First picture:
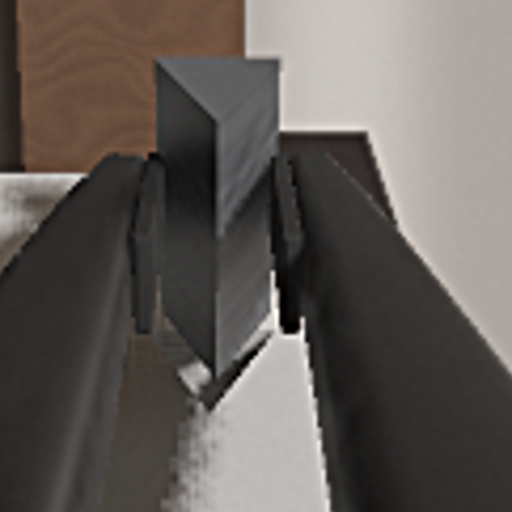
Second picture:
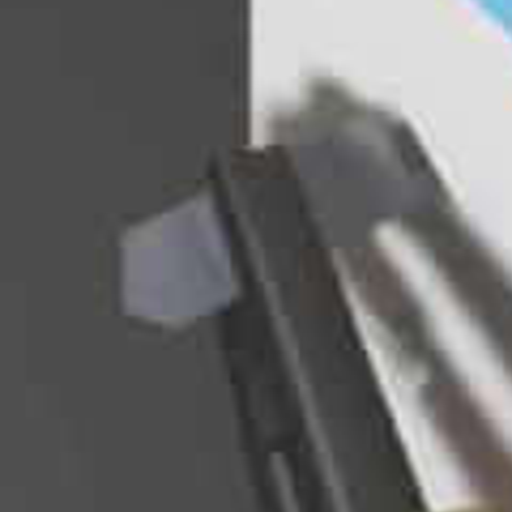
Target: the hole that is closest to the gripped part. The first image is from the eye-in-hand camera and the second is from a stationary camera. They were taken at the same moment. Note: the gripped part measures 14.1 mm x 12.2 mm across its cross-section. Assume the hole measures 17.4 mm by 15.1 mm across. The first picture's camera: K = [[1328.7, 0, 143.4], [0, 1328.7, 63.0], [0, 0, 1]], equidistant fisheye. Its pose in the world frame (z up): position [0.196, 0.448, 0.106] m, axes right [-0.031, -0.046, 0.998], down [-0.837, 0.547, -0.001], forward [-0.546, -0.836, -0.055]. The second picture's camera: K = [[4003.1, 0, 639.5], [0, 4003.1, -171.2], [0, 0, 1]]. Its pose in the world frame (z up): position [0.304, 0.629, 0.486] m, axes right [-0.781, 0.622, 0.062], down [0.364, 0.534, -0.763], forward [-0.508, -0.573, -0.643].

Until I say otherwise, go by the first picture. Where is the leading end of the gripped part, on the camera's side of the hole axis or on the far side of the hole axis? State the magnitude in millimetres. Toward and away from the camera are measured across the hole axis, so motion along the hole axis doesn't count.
0.3 mm to the far side
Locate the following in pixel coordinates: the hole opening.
(210,356)
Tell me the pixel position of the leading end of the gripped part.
(216,334)
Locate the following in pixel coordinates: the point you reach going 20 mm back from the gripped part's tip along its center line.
(217,213)
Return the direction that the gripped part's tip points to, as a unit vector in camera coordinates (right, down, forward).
[0.03, 0.84, 0.55]
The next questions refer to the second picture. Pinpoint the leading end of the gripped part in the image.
(389,167)
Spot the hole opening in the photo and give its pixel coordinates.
(413,161)
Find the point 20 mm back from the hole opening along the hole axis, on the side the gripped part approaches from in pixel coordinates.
(289,223)
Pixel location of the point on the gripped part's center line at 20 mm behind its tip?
(264,229)
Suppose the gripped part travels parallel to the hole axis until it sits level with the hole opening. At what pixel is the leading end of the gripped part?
(411,155)
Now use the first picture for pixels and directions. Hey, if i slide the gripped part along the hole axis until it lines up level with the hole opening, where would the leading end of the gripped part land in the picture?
(216,354)
